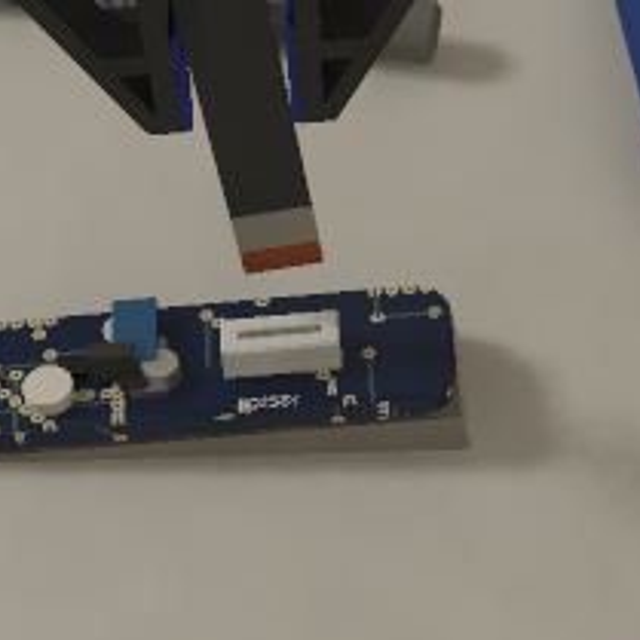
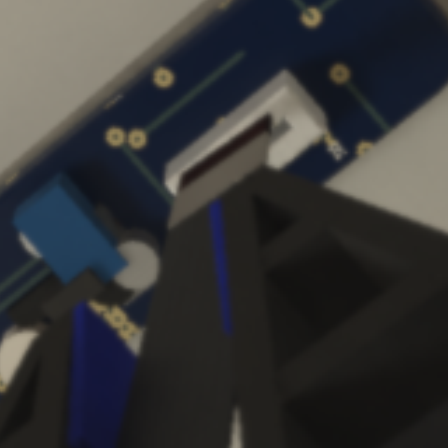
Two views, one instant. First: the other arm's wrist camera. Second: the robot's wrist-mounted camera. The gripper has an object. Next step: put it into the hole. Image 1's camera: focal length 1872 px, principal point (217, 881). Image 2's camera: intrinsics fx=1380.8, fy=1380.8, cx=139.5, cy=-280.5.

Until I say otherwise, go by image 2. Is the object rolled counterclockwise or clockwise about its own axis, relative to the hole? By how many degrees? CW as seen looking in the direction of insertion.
Clockwise, 1.5°
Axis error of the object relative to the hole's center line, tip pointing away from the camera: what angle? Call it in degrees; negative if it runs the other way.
-4.7
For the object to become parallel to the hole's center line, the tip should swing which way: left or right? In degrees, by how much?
Left, 4.7°
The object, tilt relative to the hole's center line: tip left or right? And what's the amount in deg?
Right, 4.7°
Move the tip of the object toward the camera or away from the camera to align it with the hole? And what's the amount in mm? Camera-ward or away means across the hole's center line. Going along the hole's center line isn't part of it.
Away, 4.1 mm
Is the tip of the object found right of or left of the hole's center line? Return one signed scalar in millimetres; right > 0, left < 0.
-1.8
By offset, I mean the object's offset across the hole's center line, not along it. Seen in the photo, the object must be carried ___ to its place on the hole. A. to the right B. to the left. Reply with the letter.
A
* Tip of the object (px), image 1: (284, 266)
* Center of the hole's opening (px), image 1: (279, 330)
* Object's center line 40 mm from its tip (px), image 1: (223, 15)
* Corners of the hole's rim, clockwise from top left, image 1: (238, 330), (320, 323), (321, 330), (238, 337)
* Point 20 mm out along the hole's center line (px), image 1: (269, 217)
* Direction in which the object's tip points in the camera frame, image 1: [0.21, 0.43, 0.88]
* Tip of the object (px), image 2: (226, 145)
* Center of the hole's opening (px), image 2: (245, 158)
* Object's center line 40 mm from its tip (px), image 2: (174, 425)
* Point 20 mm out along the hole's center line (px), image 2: (247, 251)
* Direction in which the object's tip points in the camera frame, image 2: [0.15, -0.16, 0.98]
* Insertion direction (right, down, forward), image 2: [0.07, -0.08, 0.99]
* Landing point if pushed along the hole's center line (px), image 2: (227, 117)
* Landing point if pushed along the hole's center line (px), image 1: (287, 305)
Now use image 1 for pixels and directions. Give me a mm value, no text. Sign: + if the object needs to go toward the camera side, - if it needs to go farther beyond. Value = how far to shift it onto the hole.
4.3
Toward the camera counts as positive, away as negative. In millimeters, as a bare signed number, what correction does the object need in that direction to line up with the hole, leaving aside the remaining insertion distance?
4.3
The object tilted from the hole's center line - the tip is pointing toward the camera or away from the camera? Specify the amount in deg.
Away, 0.4°
